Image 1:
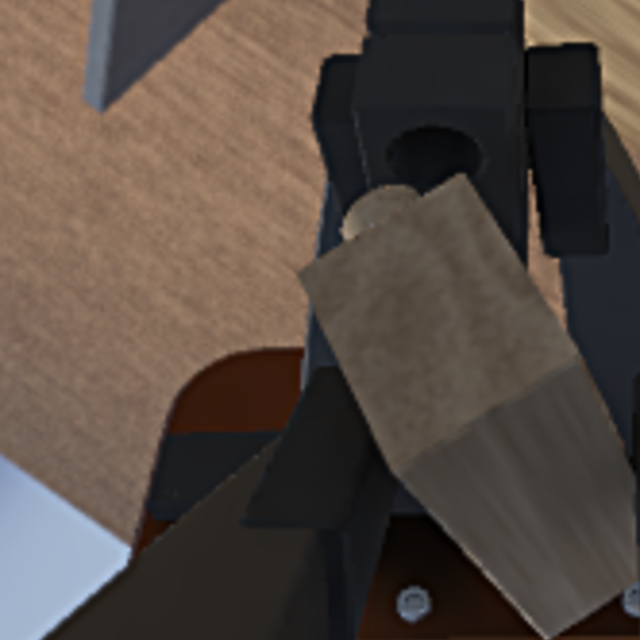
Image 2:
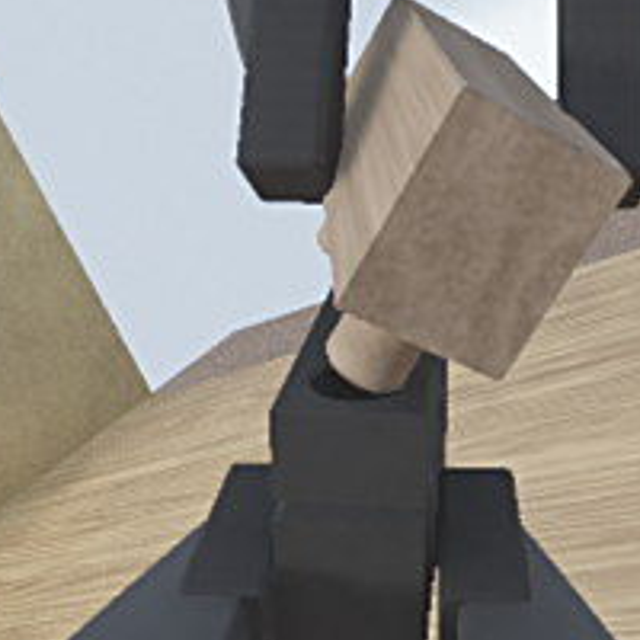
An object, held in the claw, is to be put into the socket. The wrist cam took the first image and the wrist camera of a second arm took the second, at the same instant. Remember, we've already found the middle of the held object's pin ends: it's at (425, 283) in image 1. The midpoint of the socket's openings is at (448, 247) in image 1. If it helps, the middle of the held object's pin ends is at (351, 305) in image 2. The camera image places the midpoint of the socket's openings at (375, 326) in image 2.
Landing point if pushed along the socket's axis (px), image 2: (351, 333)

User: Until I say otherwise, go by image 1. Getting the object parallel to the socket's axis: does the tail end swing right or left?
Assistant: Left

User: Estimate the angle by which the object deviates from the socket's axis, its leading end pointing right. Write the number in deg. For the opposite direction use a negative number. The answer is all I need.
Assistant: -29
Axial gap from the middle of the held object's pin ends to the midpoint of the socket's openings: 0.0030 m

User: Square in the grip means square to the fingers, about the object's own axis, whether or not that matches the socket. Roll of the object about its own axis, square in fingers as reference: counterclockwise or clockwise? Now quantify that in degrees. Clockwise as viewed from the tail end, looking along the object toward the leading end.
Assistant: Counterclockwise, 14°

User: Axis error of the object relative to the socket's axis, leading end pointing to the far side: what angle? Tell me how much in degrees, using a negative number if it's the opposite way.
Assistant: 6
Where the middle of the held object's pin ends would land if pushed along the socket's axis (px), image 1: (427, 258)
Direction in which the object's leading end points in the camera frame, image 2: [-0.49, 0.82, 0.28]
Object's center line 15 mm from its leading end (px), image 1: (491, 400)

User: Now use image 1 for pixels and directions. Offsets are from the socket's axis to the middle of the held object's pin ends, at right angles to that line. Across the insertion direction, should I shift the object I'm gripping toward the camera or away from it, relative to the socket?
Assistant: I should shift it toward the camera.
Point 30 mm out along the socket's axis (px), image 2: (374, 40)
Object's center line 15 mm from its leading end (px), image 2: (422, 184)

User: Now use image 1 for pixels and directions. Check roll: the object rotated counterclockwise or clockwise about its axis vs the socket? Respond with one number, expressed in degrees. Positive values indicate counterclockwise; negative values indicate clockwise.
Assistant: 13

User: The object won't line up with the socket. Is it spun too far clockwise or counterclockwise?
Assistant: It's spun 13° too far counterclockwise.
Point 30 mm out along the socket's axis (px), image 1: (423, 538)

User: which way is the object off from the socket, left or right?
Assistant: left

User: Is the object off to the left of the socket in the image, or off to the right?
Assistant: It's off to the left.

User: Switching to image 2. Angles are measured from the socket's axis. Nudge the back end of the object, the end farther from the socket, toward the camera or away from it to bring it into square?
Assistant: Away from it

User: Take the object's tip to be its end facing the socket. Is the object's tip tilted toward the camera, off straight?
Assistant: No.
